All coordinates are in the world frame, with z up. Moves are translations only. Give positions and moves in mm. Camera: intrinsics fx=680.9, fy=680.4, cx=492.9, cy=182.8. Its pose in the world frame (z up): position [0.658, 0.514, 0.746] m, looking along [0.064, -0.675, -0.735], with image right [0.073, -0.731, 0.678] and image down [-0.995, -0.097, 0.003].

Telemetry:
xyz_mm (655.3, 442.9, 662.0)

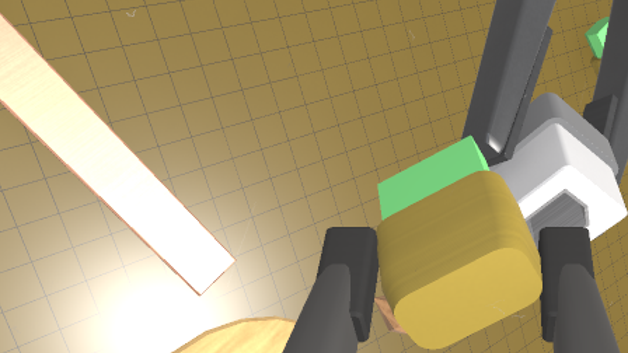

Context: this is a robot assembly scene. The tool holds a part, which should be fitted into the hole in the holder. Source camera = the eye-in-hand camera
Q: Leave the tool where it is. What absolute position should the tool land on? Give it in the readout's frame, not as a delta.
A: (655.3, 442.9, 662.0)

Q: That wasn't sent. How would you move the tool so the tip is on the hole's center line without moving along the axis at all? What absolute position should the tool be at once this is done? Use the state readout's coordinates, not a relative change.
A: (643.8, 415.0, 665.6)
